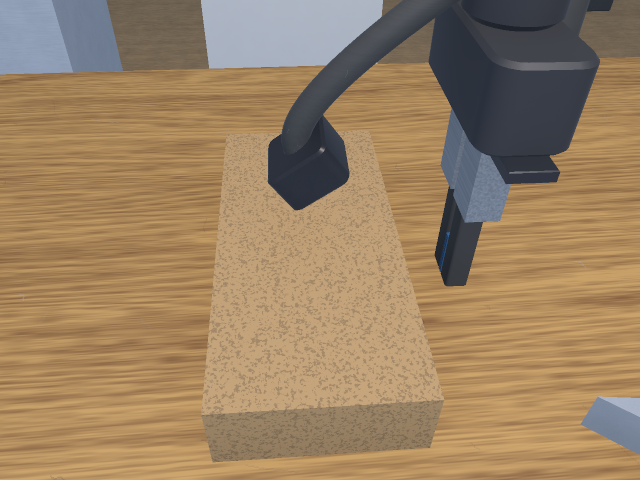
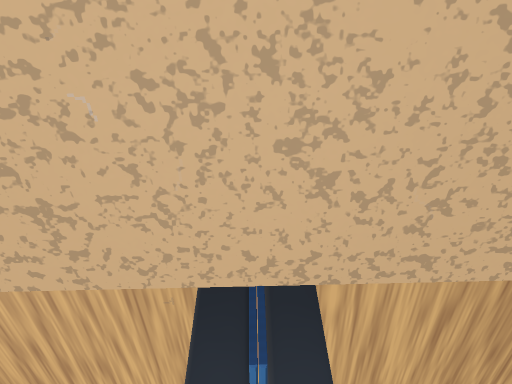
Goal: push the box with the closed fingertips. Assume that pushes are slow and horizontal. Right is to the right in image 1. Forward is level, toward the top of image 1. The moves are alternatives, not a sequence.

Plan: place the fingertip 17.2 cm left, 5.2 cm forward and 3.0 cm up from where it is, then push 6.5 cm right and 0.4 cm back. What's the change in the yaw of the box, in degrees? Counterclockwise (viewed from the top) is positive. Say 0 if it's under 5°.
-15

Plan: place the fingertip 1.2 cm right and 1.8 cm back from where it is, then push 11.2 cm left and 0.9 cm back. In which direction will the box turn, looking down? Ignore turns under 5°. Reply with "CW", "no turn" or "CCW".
CW

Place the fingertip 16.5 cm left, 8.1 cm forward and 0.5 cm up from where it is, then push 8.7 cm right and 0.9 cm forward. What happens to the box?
It slides, and turns clockwise by about 25° (seen from above).

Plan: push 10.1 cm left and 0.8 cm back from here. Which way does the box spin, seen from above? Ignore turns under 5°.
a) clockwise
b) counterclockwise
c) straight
c

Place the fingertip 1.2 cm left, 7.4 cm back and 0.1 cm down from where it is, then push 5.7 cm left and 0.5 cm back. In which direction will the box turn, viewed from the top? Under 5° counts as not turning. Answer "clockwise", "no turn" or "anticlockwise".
clockwise
